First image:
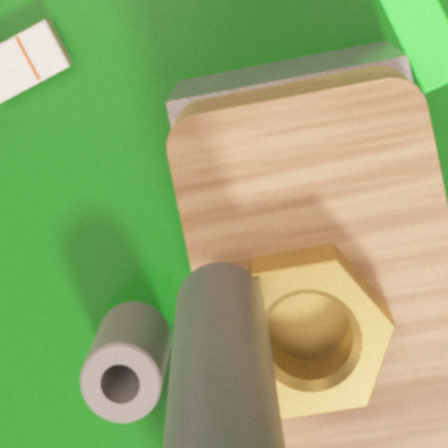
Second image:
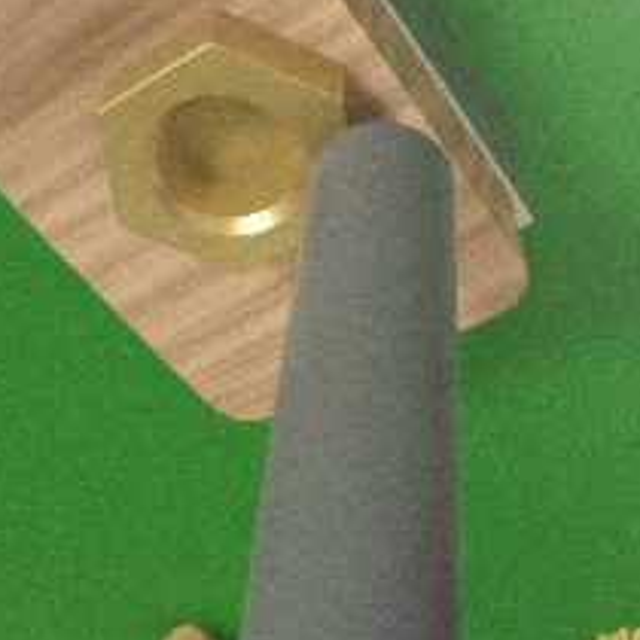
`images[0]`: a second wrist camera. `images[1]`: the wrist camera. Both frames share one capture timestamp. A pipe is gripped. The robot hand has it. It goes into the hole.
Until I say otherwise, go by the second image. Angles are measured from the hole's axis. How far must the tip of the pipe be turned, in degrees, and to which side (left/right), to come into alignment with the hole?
4 degrees, left
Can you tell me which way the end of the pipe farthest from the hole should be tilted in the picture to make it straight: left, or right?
Right
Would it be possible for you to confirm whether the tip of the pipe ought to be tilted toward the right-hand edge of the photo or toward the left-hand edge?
It ought to be tilted toward the left-hand edge.
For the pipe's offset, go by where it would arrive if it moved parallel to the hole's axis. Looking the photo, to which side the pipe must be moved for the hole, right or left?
Left
